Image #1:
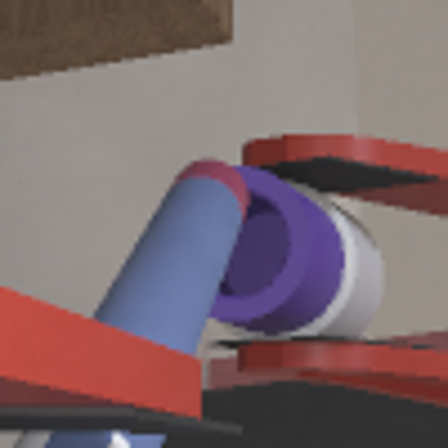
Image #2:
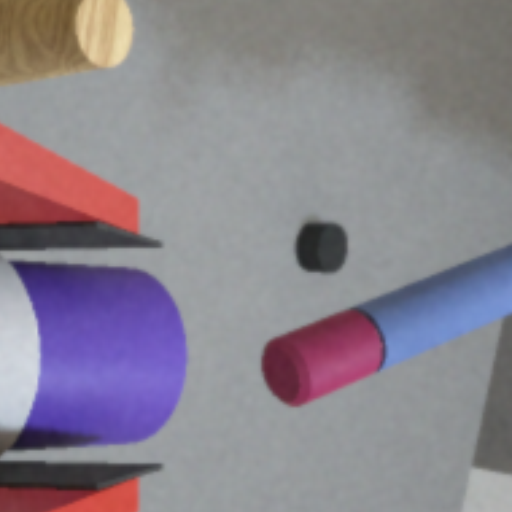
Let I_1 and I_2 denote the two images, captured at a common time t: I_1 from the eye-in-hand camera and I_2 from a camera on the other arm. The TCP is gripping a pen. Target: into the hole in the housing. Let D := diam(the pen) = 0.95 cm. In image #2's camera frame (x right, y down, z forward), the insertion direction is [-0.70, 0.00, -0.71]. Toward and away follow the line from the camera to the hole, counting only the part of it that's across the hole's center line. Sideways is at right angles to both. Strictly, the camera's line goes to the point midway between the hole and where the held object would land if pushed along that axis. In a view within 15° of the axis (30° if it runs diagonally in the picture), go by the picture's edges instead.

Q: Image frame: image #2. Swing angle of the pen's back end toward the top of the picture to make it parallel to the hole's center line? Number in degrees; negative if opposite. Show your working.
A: Leading end at [280, 374]
30 mm back along its center line: [438, 308]
If it were straight, that would be at [413, 372]
The difference has a component of 63.1 px toward the top of the picture
At about 6.94 px/mm, that's 63.1 / 6.94 = 9.1 mm
Its back end leans asin(9.1 / 30) = 18° that way, so its leading end points toward the bottom of the picture
Answer: -18
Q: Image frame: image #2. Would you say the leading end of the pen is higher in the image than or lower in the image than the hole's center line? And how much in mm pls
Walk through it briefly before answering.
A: Leading end at [280, 374], hole at [124, 355]
Gap along the axis ≈ 24.5 mm
Pushed straight in, it lands at [143, 377]
Its miss has a component of 21.6 px toward the bottom of the picture
Scale that way ≈ 8.54 px/mm
Offset = 21.6 / 8.54 = 2.5 mm
Answer: lower, 2.5 mm
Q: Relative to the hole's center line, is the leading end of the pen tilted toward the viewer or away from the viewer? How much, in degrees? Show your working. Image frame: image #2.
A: Leading end at [280, 374]
30 mm back along its center line: [438, 308]
If it were straight, that would be at [413, 372]
The difference has a component of 33.2 px toward the viewer
At about 5.85 px/mm, that's 33.2 / 5.85 = 5.7 mm
Its back end leans asin(5.7 / 30) = 11° that way, so its leading end points away from the viewer
Answer: away, 11°
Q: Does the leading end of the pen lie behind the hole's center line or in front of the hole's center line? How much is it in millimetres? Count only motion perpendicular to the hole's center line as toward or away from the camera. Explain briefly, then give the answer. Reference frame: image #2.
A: Image #2: leading end at [280, 374], hole at [124, 355]
Image #1: leading end at [210, 196], hole at [234, 243]
Let g be the gap along the axis, d the offset away from image #2's camera, and s the offset downward in image #2
s ≈ 2.5 mm
In image #2 it looks 20.2 mm out along the axis: 0.74 g - 0.68 d + 0.01 s = 20.2
In image #1 it looks 5.2 mm out along the axis: 0.29 g + 0.86 d + 0.41 s = 5.2
Solving: g = 24.2 mm, d = -3.3 mm
Answer: in front, 3.3 mm
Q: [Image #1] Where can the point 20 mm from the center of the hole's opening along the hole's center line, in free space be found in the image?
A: [193, 222]
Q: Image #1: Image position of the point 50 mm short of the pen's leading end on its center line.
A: [171, 278]
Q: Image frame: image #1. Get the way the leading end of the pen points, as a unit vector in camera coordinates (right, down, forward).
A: [0.05, -0.30, 0.95]
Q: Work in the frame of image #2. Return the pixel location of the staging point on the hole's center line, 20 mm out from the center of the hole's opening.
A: [238, 355]
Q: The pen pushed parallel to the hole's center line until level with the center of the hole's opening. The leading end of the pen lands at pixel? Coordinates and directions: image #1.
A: [259, 224]
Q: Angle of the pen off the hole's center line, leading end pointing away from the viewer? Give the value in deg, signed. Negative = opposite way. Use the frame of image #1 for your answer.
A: 18
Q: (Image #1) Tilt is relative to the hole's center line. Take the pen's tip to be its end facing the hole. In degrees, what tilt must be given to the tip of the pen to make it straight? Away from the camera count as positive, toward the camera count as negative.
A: -18°
